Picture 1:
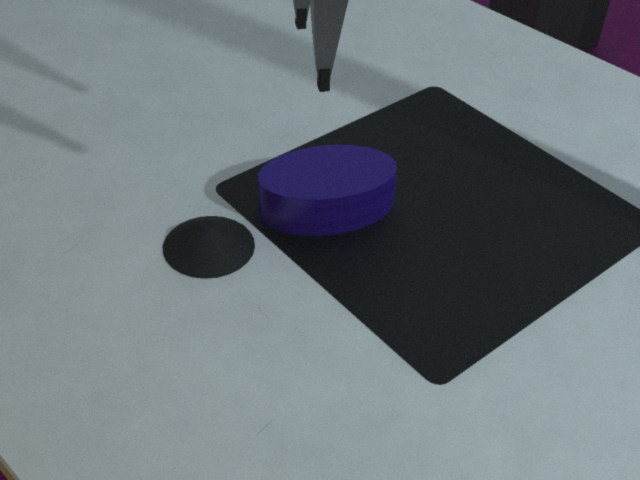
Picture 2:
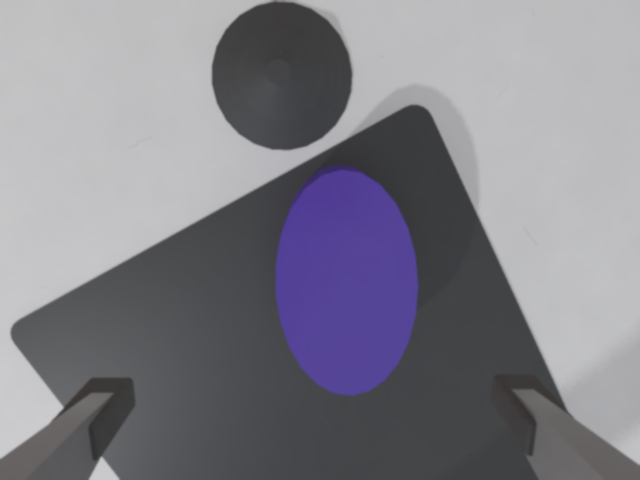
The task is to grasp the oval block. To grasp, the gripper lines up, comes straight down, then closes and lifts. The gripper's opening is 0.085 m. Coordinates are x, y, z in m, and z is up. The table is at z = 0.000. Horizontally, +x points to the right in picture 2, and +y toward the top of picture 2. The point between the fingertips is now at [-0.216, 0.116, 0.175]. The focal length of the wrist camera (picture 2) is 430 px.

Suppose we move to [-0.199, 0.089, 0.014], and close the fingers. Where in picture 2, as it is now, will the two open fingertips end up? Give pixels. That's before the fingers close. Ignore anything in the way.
[273, 280] and [410, 280]

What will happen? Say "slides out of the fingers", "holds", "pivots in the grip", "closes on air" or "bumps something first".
holds
